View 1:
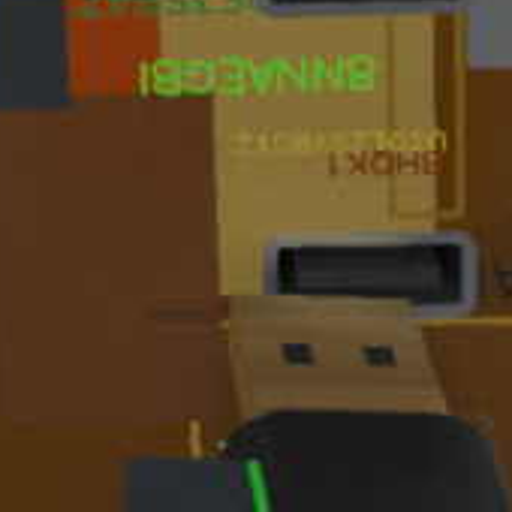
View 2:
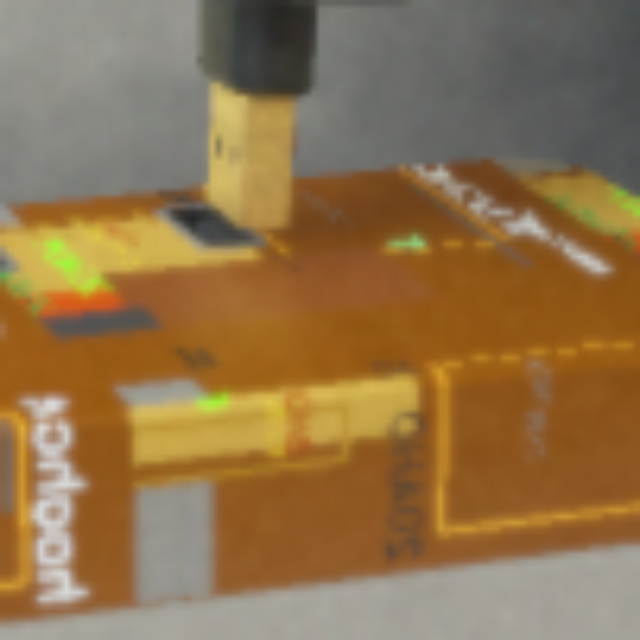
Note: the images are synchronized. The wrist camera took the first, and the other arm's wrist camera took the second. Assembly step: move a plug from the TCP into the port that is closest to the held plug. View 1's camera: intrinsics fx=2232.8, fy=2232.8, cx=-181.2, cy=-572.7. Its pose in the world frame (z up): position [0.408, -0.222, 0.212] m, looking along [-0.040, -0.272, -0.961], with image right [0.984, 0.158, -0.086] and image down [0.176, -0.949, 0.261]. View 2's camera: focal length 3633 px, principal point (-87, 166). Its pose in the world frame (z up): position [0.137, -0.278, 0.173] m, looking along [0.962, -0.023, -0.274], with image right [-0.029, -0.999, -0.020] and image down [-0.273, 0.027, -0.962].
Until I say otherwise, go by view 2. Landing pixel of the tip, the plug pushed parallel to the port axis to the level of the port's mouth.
(247, 236)

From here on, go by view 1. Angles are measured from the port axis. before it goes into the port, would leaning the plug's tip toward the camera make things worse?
yes

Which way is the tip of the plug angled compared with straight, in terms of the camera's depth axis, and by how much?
Toward the camera, 5°

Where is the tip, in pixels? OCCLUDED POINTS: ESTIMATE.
(317, 321)

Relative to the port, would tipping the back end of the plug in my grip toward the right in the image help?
No

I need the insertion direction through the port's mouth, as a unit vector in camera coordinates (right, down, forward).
[0.09, -0.26, 0.96]

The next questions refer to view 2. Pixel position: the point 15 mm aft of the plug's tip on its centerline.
(256, 48)

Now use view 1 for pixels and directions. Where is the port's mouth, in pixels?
(369, 275)

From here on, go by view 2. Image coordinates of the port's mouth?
(211, 227)

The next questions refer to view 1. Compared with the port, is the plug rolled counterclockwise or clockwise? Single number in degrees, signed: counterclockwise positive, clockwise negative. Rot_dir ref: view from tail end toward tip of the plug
-6

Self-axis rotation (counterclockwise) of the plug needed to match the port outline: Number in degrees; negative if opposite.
+6

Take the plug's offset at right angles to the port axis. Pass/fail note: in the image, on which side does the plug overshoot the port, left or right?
Left

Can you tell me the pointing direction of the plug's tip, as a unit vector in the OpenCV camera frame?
[0.02, -0.33, 0.94]

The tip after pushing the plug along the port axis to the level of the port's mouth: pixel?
(314, 302)

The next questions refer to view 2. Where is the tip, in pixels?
(247, 215)

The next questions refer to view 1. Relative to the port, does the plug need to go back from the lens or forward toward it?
Forward toward the lens, 1.4 mm.

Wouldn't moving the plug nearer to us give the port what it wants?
Yes

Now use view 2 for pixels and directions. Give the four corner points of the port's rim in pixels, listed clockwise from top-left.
(163, 211), (212, 206), (259, 243), (209, 248)

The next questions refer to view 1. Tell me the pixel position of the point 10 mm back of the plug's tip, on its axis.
(348, 433)

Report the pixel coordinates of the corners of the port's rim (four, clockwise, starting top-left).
(276, 246), (461, 243), (462, 304), (278, 306)
